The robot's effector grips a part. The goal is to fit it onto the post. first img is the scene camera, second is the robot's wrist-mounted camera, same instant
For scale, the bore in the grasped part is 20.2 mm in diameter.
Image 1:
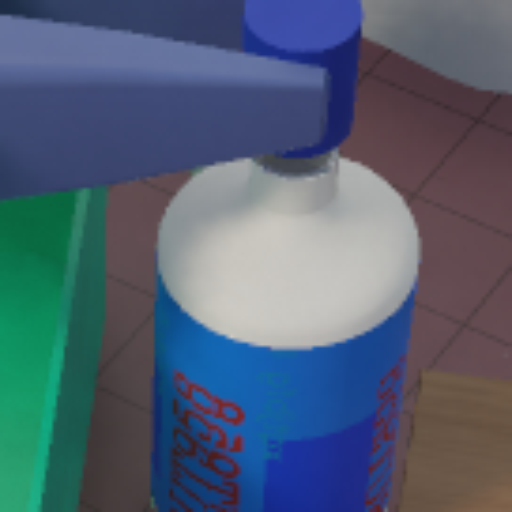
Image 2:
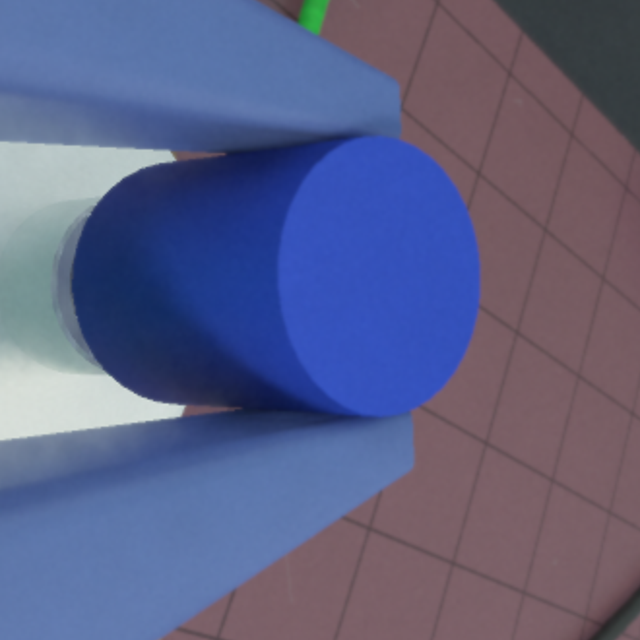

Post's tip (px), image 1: (295, 149)
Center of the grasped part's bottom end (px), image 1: (295, 120)
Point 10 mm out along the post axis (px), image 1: (298, 113)
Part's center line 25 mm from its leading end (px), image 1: (302, 26)
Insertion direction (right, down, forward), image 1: [0.02, 0.55, 0.83]
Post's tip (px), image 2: (140, 284)
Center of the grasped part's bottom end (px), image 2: (184, 283)
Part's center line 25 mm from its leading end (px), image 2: (359, 277)
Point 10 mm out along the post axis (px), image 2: (200, 282)
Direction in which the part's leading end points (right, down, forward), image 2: [-0.83, 0.03, 0.55]
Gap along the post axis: 8.0 mm
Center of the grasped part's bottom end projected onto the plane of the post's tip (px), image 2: (136, 284)
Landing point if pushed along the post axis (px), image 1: (293, 149)
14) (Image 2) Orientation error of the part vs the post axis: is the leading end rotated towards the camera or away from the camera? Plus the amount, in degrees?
Away, 0.2°
